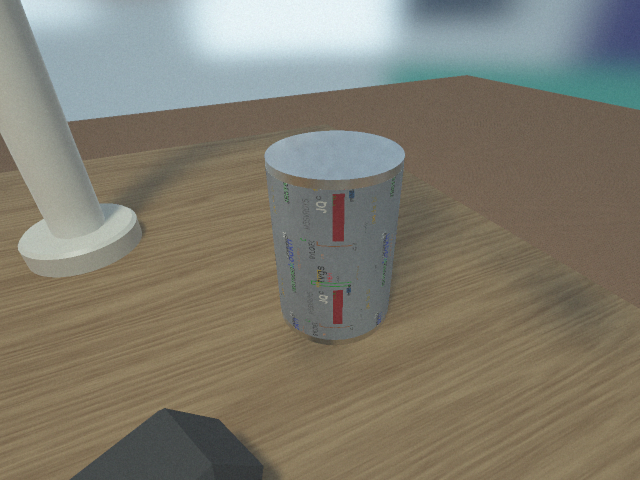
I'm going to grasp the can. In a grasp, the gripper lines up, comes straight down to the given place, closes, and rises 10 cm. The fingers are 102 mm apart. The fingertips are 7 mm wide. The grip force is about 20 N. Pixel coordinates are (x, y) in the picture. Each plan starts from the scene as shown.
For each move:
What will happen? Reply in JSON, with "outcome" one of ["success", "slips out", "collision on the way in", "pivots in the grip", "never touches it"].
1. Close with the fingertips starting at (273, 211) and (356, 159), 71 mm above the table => {"outcome": "collision on the way in"}
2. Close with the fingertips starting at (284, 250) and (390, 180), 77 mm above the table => {"outcome": "success"}
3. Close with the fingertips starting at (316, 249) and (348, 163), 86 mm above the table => {"outcome": "success"}
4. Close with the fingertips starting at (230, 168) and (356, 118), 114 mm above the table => {"outcome": "never touches it"}
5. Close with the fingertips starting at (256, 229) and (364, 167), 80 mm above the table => {"outcome": "success"}
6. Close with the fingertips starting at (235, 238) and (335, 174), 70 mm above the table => {"outcome": "slips out"}
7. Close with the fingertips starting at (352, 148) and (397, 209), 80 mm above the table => {"outcome": "collision on the way in"}
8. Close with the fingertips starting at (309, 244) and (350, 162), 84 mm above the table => {"outcome": "success"}
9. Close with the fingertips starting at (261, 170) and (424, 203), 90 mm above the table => {"outcome": "success"}
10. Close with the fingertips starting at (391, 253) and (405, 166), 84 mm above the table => {"outcome": "slips out"}
